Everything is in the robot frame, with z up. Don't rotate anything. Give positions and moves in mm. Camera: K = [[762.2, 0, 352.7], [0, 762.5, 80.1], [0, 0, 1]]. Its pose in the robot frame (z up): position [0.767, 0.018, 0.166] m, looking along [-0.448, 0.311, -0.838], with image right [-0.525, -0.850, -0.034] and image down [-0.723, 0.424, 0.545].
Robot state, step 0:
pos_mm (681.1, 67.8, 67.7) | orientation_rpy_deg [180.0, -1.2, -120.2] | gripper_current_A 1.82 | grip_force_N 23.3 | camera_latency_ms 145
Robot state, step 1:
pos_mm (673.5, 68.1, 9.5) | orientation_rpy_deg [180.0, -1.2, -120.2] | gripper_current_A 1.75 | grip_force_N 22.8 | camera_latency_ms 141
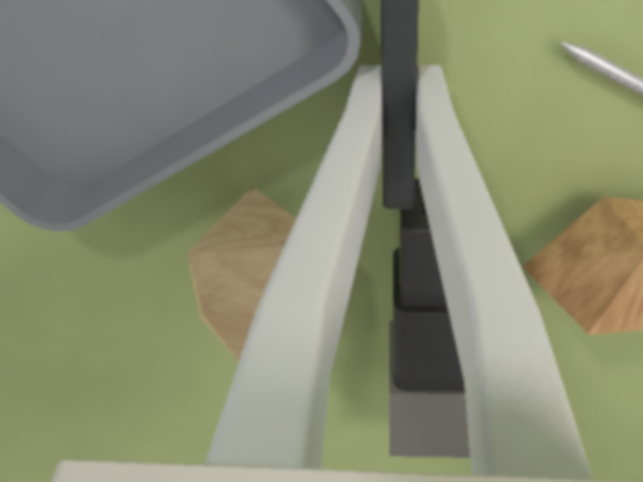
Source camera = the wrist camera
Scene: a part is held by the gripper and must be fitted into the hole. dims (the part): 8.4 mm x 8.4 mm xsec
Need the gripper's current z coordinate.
9.5

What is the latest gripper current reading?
1.75 A

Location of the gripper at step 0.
(681.1, 67.8, 67.7)

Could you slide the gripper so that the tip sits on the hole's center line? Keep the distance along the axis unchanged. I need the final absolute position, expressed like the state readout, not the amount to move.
(668.0, 58.7, 9.0)
